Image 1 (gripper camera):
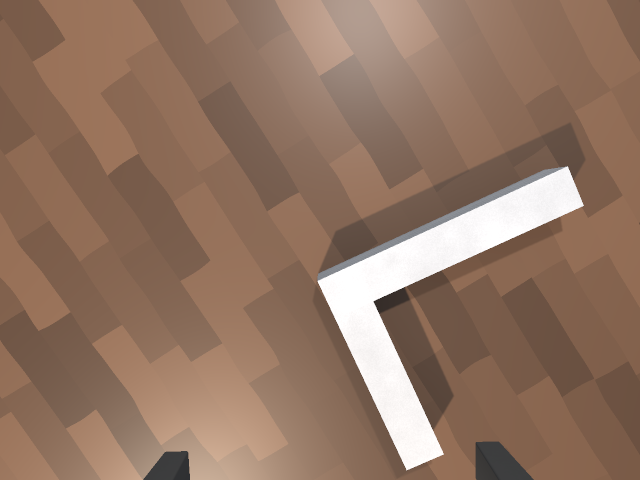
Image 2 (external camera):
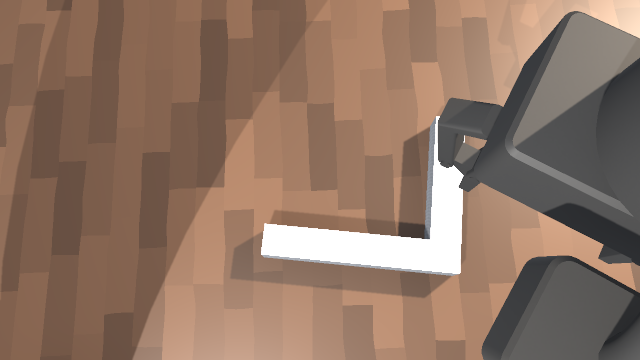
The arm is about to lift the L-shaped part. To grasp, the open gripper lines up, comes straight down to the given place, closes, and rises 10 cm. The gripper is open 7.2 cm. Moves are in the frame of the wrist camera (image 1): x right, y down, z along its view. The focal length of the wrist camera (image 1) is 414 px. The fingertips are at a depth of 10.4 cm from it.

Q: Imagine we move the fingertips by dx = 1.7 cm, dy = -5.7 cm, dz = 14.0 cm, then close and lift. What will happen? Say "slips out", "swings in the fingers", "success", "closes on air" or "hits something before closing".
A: hits something before closing
